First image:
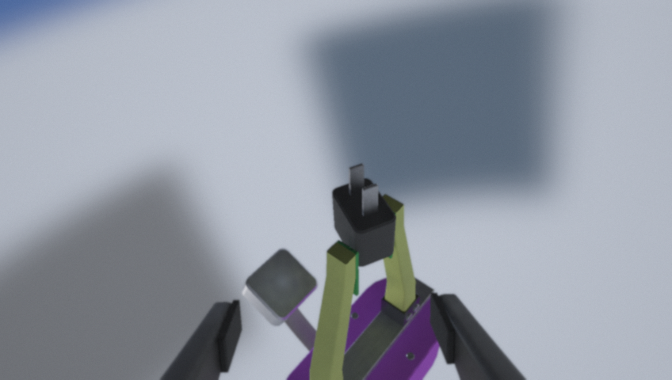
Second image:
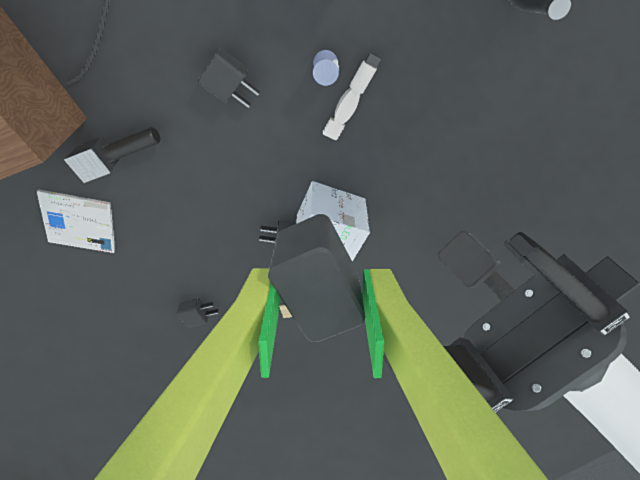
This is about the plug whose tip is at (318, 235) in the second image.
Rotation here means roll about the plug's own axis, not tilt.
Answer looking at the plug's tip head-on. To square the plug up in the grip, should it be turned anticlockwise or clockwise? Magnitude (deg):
Anticlockwise, 26.2 degrees
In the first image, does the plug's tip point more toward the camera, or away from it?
Toward
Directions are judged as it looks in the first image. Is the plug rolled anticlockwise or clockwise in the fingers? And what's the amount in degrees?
Clockwise, 26.2 degrees
